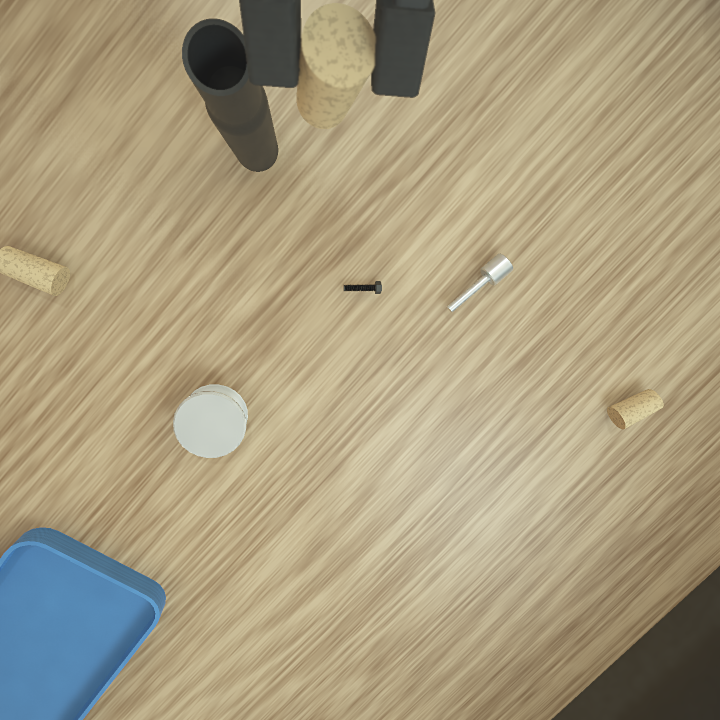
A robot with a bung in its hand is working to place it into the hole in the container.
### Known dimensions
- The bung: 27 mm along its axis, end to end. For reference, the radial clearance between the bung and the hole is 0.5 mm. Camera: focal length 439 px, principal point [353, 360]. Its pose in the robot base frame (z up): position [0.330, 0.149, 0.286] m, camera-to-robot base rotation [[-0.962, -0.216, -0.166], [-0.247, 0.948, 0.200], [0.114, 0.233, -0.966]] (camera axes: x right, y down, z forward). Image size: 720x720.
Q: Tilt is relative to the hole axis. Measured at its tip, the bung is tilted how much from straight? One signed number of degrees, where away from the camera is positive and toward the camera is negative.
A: -4°
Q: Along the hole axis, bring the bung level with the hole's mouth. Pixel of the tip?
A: [320, 113]
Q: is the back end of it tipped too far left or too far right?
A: right
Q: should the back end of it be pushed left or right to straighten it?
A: left
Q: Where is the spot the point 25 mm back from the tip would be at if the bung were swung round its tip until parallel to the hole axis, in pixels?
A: [327, 61]
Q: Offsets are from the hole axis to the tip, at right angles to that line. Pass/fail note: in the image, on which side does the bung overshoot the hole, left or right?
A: Right
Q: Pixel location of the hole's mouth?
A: [217, 57]
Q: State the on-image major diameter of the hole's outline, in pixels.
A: 67 px
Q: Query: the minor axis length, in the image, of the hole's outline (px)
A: 57 px
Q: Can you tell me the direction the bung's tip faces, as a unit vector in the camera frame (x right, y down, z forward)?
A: [-0.20, -0.15, 0.97]
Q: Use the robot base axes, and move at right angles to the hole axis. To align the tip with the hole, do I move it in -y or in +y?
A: -y
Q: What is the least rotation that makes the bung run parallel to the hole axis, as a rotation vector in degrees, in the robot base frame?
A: [-6, 4, 0]
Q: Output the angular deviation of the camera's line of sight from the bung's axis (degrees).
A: 23 deg
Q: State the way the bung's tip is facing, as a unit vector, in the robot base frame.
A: [0.07, 0.10, -0.99]
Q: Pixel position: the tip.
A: [322, 101]
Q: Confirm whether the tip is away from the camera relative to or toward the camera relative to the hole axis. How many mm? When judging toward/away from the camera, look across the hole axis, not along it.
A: toward, 17 mm
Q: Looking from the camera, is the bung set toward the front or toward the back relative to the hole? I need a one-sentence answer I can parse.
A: It is set toward the front.
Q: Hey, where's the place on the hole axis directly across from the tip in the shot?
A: [209, 39]
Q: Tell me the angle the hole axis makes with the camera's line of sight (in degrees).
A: 22 deg
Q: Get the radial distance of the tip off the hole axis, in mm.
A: 31 mm
